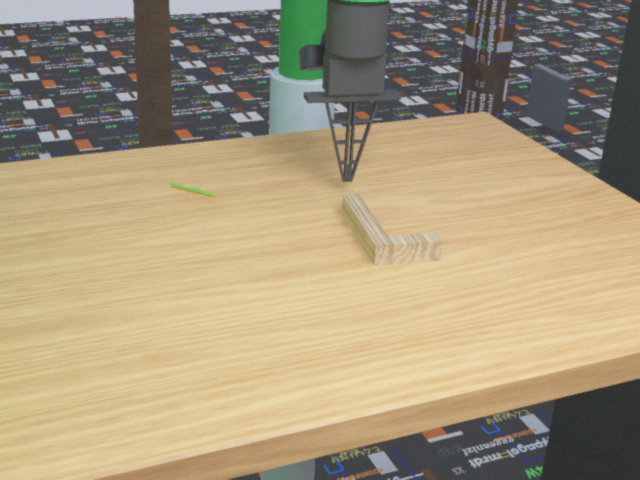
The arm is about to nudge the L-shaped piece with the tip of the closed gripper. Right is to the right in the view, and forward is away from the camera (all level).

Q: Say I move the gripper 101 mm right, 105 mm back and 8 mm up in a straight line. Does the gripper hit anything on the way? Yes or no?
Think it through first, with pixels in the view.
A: Path of the gripper's tip: [347, 181] to [458, 221]
Height above the table: 14 mm to 22 mm
Nothing is in the way.
Answer: No
